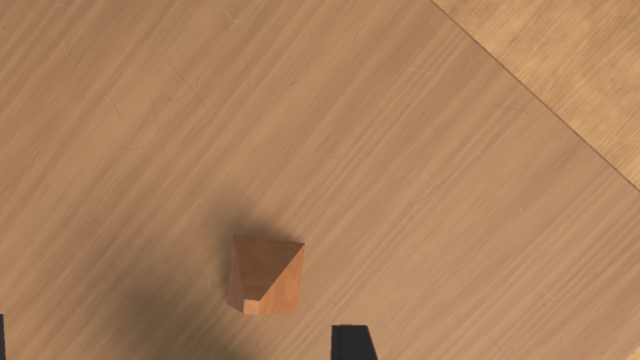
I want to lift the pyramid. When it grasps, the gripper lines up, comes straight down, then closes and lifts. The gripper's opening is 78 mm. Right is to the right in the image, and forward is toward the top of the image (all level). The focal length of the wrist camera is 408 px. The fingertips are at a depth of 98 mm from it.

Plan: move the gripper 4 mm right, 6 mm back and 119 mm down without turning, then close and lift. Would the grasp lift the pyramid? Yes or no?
No
